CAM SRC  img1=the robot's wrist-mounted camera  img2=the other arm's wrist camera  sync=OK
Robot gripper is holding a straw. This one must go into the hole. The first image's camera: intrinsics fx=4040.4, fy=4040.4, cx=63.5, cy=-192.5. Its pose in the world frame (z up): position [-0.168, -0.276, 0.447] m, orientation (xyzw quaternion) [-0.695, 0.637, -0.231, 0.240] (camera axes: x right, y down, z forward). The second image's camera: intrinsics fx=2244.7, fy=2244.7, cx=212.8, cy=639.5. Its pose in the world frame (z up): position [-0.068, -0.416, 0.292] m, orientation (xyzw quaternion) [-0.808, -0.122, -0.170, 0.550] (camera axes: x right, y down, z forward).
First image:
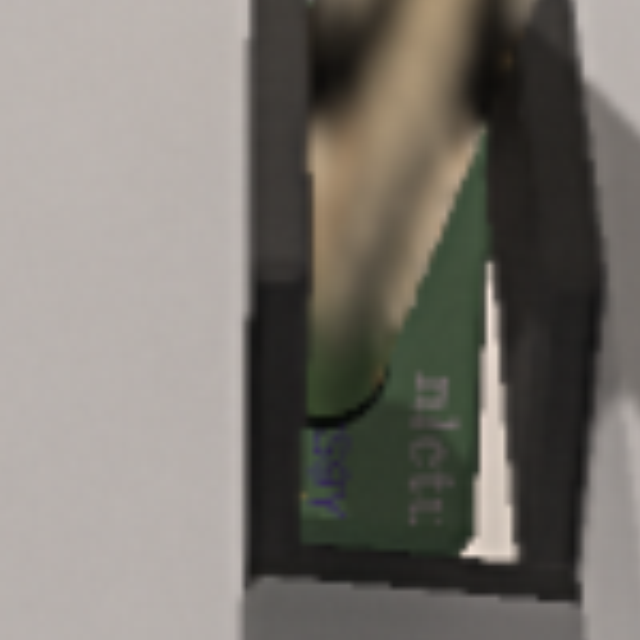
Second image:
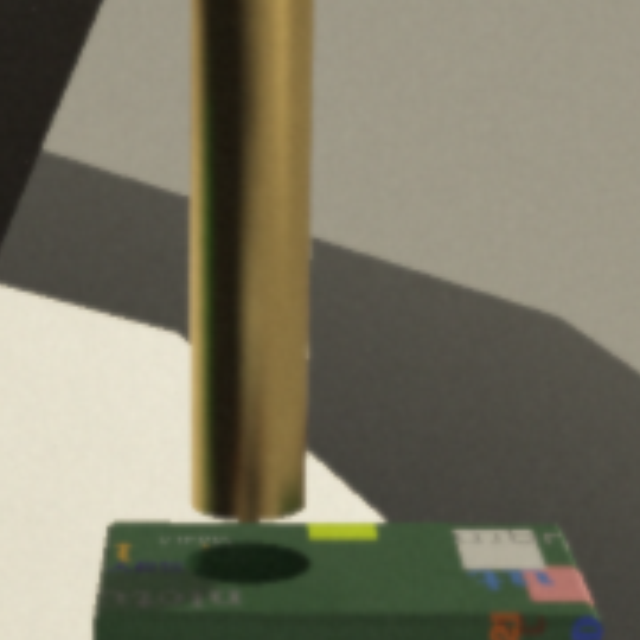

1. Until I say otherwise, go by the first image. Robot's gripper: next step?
It's lined up and straight, so slide it straight in.
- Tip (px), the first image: (322, 351)
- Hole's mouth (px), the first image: (319, 359)
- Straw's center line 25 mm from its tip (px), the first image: (340, 286)
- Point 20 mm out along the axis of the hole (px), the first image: (336, 310)
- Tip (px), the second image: (248, 504)
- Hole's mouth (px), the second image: (247, 562)
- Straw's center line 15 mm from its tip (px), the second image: (250, 264)
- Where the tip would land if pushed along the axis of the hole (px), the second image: (247, 562)
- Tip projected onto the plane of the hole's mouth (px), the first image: (319, 360)
